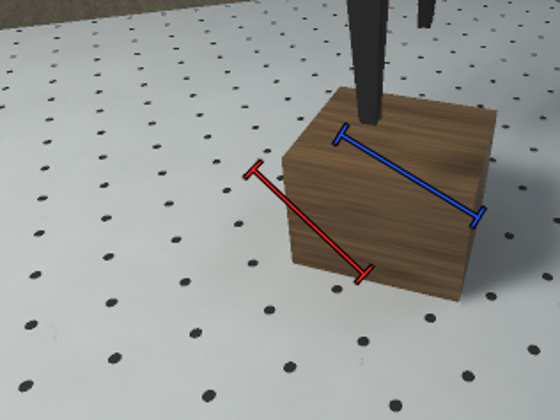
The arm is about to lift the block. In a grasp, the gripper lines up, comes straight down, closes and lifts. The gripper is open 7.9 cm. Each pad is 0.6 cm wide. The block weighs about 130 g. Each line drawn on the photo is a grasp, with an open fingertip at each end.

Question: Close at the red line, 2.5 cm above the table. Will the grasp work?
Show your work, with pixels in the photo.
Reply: Open fingertips: [253, 169] and [364, 274]
Way in: clear.
The fingers overlap it by 2.7 cm from their tips.
They meet a corner or a slope.
That's too steep for friction to hold.
Answer: No
